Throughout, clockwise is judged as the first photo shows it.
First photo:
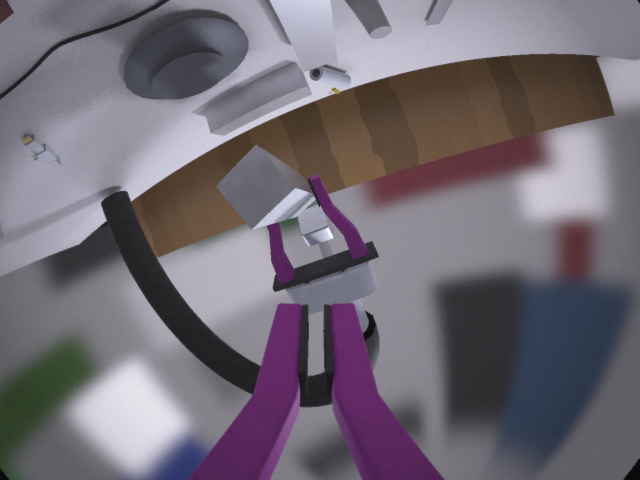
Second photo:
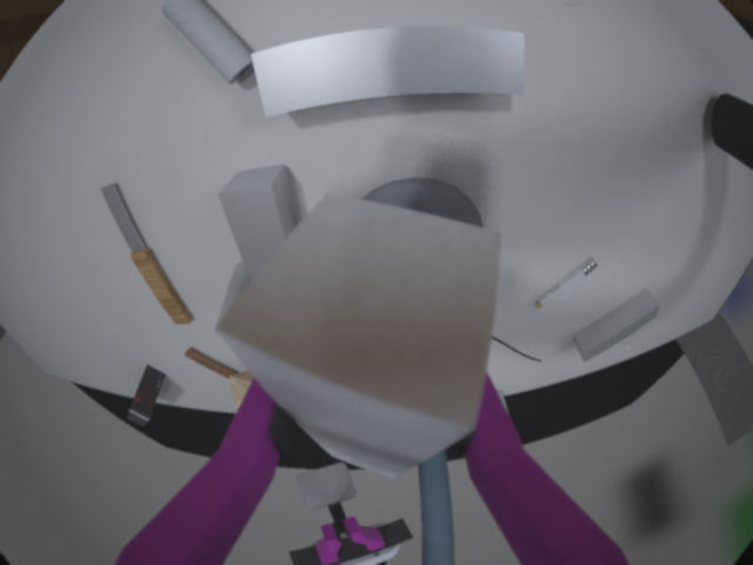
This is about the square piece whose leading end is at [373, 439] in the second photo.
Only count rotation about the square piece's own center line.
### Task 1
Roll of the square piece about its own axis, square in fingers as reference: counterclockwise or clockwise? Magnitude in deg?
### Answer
21 deg counterclockwise
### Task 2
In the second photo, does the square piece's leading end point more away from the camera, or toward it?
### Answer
away
